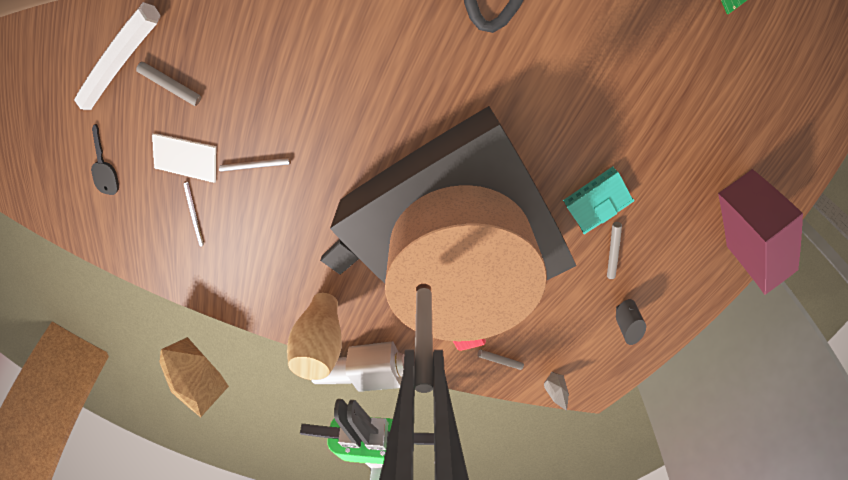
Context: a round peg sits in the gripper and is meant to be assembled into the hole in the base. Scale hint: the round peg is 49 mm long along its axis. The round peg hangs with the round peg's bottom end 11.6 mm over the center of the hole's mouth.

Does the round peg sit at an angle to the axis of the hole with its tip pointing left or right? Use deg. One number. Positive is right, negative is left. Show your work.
Tip at (424, 293)
30 mm back along its center line: (424, 347)
If it were straight, that would be at (424, 347)
The difference has a component of 0.0 px left
At about 2.58 px/mm, that's 0.0 / 2.58 = 0.0 mm
Its rear end leans asin(0.0 / 30) = 0° that way
=> 0
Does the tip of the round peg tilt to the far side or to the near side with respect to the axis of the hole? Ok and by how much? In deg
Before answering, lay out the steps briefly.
If it were straight, the round peg would be seen about 45° from end-on
It's seen about 45° from end-on
Its rear end leans 45 - 45 = 0°
=> 0 deg
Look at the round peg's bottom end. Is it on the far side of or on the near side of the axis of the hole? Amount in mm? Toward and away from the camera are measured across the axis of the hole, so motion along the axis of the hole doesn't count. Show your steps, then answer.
Tip at (424, 293), hole at (423, 289)
Gap along the axis ≈ 11.6 mm
Pushed straight in, it lands at (424, 275)
Its miss has a component of 13.4 px to the near side
Scale that way ≈ 1.53 px/mm
Offset = 13.4 / 1.53 = 8.8 mm
=> Near side, 8.8 mm
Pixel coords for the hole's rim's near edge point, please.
(423, 283)
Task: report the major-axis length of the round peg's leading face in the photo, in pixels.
16 px
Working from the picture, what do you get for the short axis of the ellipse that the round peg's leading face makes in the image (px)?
11 px
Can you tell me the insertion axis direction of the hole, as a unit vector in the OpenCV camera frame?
[0.00, -0.60, 0.80]
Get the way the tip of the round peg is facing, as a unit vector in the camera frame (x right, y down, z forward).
[0.00, -0.60, 0.80]
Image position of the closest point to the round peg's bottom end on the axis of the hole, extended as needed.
(423, 306)
